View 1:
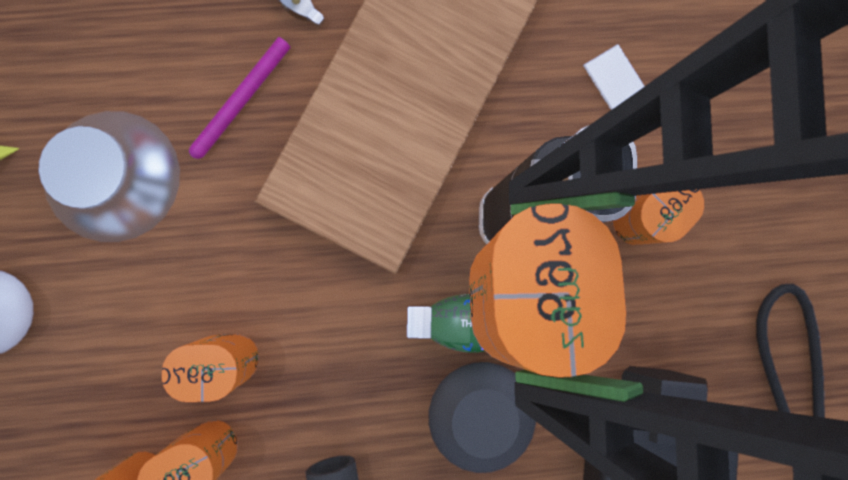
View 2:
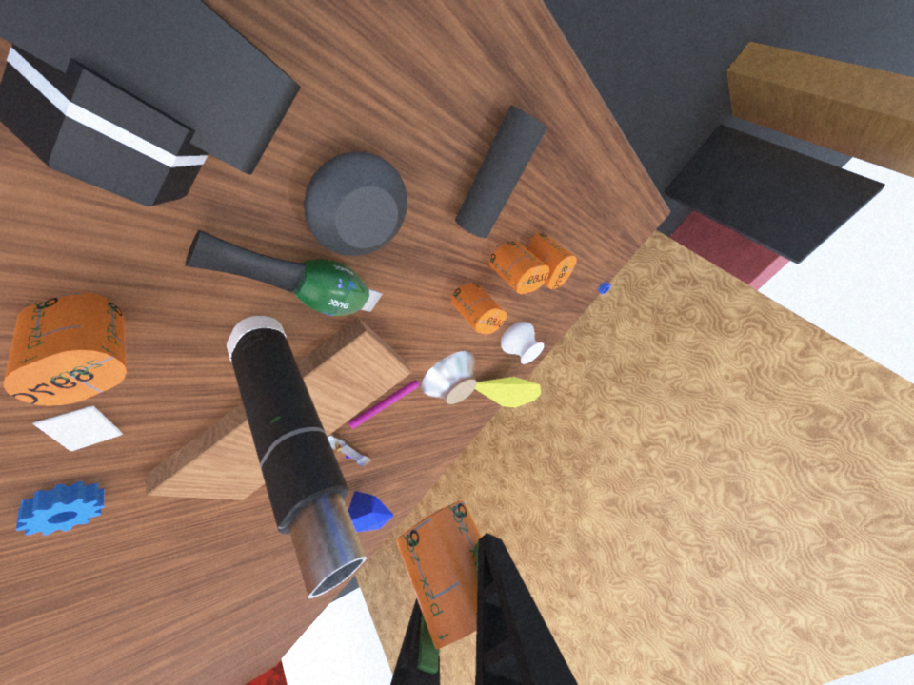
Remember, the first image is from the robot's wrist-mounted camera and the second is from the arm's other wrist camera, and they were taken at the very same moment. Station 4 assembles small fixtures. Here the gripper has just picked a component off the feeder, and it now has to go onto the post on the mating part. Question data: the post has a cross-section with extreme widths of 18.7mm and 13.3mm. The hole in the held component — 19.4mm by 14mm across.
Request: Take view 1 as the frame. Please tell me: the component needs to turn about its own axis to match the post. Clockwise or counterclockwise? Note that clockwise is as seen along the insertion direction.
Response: clockwise
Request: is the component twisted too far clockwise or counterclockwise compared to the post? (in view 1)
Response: counterclockwise
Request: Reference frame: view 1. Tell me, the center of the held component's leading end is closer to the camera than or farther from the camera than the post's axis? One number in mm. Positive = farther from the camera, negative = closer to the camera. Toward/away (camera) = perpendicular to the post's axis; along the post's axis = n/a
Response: -21
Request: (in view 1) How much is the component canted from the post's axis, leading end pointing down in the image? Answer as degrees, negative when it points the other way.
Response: 7
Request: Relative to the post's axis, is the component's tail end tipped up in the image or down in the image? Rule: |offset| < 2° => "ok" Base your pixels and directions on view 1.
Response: up
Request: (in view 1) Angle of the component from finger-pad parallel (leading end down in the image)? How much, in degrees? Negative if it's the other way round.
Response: 7
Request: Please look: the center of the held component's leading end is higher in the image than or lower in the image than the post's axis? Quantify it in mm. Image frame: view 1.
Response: lower, 20 mm
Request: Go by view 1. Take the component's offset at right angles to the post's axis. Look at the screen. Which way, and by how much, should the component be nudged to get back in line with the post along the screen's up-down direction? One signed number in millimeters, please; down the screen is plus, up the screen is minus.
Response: -20 mm
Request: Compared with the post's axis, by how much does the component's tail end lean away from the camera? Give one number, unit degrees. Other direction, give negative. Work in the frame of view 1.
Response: 1
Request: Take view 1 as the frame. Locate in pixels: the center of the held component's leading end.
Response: x=517, y=299
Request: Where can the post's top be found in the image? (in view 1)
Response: x=602, y=172
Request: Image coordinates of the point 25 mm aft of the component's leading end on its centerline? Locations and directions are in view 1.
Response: x=556, y=288
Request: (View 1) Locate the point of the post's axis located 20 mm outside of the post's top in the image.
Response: x=650, y=149
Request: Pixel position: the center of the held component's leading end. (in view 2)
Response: x=430, y=520
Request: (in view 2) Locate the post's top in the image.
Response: x=338, y=577
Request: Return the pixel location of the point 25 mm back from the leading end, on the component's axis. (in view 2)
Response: x=472, y=617
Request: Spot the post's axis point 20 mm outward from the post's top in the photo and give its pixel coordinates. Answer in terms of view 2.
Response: x=366, y=659
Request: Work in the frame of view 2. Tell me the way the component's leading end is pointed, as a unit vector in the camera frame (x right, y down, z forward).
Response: [-0.46, -0.75, 0.47]
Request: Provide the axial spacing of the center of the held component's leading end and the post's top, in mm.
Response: 2 mm
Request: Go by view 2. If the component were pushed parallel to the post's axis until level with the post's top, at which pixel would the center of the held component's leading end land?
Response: x=426, y=512
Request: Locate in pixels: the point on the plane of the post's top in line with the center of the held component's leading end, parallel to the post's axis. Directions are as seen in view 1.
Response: x=515, y=298
